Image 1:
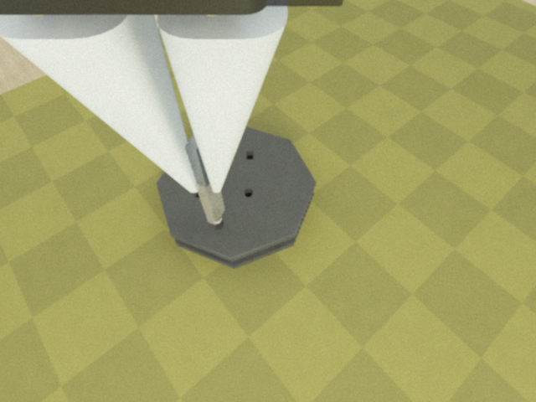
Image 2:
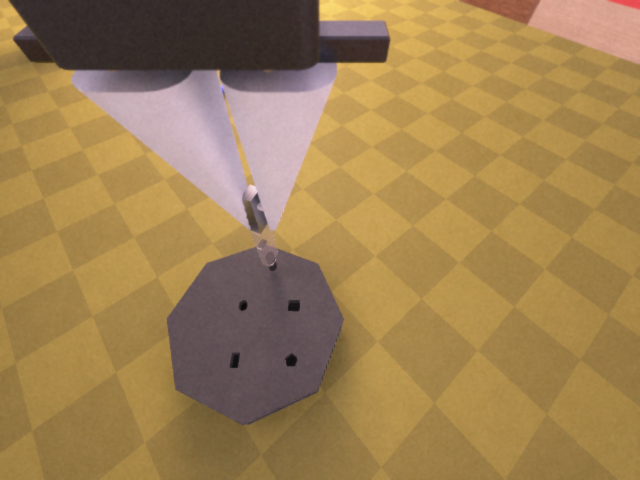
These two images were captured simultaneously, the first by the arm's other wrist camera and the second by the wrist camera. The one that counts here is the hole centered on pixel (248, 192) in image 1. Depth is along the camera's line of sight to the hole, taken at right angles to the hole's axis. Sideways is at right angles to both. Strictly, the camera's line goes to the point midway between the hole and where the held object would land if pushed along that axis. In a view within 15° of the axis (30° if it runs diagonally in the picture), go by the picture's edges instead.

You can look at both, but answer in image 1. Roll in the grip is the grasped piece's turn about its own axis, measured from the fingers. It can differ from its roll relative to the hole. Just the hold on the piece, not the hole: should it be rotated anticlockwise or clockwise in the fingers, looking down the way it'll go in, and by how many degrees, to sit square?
Anticlockwise, 23.8°
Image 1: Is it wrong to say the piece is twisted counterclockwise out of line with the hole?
Yes
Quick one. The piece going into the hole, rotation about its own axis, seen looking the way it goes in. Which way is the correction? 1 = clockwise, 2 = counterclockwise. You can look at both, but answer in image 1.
2
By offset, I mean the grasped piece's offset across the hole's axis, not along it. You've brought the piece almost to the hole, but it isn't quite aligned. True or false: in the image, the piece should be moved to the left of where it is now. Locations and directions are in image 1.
False
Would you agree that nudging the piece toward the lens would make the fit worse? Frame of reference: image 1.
Yes
